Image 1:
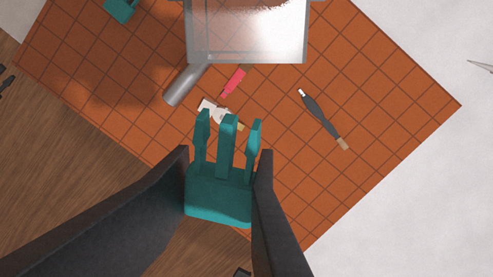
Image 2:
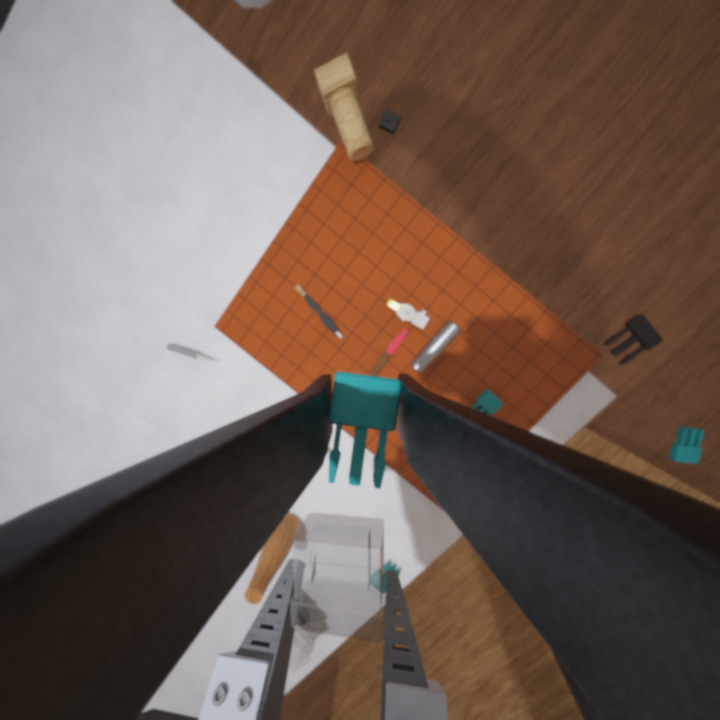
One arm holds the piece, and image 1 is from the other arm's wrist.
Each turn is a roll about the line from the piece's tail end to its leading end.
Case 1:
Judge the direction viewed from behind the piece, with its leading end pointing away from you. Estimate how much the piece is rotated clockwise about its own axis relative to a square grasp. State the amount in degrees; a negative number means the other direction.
-4
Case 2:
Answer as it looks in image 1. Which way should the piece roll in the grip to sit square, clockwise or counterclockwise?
Counterclockwise
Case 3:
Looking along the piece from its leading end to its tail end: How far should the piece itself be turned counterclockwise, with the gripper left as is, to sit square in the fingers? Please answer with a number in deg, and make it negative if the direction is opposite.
4
